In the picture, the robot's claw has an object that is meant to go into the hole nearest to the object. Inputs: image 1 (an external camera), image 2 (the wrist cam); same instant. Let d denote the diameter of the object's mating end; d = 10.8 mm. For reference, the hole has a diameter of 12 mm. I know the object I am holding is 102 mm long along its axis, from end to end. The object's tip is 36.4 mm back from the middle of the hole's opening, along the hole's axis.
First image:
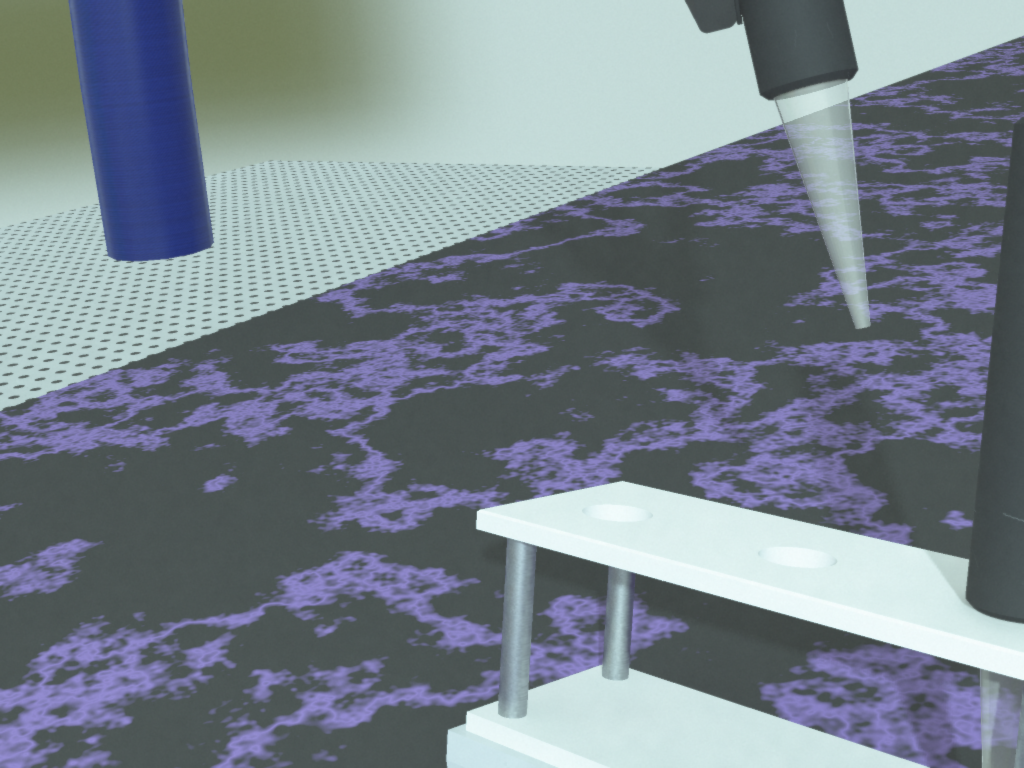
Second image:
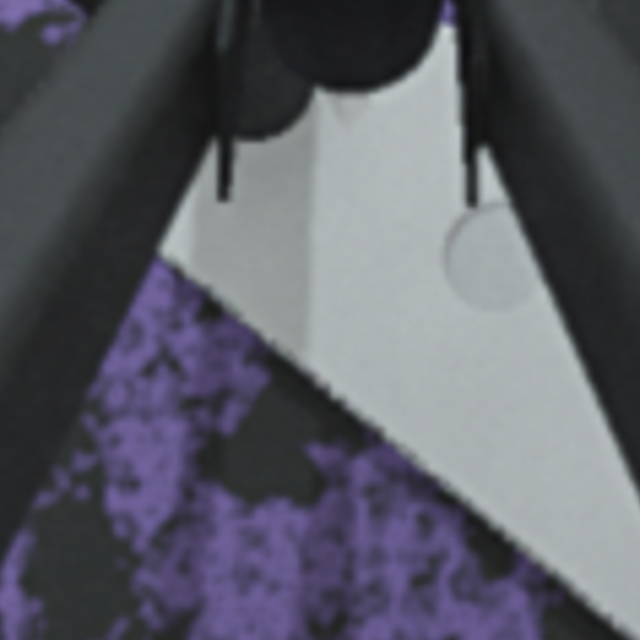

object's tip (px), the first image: x=863, y=327
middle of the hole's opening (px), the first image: x=797, y=557
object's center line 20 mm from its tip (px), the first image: x=833, y=193
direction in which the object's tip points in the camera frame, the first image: [0.23, 0.97, 0.06]
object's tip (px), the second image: x=349, y=116
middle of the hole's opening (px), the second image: x=495, y=255
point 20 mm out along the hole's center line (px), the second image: x=451, y=209
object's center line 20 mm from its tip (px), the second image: x=350, y=60
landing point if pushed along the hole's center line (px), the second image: x=441, y=213
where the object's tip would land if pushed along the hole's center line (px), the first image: x=841, y=568

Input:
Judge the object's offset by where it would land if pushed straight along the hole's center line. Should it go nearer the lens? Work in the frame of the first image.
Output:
No

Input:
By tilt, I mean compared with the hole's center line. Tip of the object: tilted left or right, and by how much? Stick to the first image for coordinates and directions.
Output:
Right by 17°

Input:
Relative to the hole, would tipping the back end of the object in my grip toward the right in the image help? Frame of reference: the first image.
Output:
Yes

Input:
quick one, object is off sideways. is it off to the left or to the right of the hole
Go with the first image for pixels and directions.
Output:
to the right

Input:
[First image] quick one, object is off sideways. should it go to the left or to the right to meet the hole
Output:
to the left

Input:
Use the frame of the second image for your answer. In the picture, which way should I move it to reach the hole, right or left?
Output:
right

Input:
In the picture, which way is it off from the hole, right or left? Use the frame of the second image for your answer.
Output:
left

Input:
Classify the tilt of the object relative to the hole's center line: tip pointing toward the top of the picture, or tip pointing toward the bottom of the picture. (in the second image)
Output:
up

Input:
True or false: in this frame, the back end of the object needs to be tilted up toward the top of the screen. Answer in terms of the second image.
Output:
True
